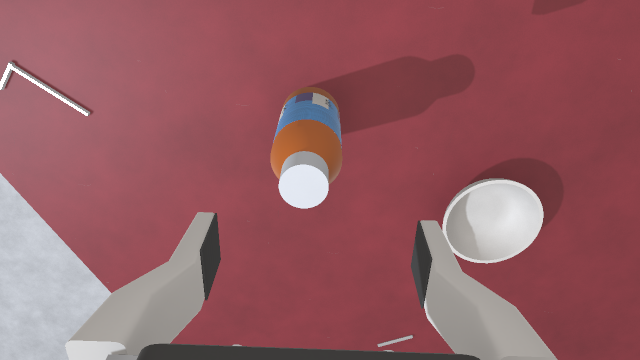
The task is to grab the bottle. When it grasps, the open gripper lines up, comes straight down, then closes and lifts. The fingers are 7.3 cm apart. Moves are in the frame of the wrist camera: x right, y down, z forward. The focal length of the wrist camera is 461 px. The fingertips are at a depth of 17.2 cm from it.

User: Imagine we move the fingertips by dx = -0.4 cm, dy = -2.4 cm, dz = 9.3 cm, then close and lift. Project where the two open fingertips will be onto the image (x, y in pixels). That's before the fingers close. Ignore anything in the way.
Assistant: (247, 175) and (374, 179)

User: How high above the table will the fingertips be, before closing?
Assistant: 10.7 cm

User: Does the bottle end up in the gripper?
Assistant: Yes
